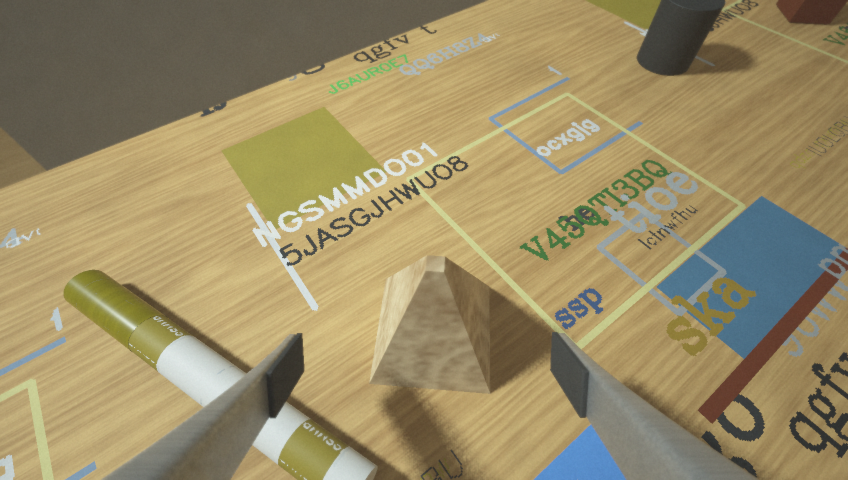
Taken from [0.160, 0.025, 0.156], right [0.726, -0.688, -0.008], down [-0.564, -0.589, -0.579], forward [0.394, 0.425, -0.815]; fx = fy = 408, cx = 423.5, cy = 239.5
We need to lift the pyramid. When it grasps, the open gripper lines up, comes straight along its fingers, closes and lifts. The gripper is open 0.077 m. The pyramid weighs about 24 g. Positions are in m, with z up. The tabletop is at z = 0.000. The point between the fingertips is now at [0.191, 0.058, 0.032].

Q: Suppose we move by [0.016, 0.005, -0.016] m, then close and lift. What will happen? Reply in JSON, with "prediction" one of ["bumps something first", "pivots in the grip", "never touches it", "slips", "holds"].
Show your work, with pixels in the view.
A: Open fingertips: [345, 328] and [556, 327]
Their height above the table: 0.016 m
Way in: clear.
The fingers overlap it by 0.015 m from their tips.
Width at the pads: 0.035 m
Once gripped, the pads press on it about 20° from head-on.
Weight: about 24 g
Center of mass: [433, 316]
The pads can hold that.
Answer: {"prediction": "holds"}

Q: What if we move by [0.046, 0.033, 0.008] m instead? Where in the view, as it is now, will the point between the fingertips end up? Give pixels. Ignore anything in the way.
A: [454, 198]

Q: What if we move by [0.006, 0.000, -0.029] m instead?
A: [438, 368]

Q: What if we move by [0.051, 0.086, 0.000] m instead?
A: [377, 140]
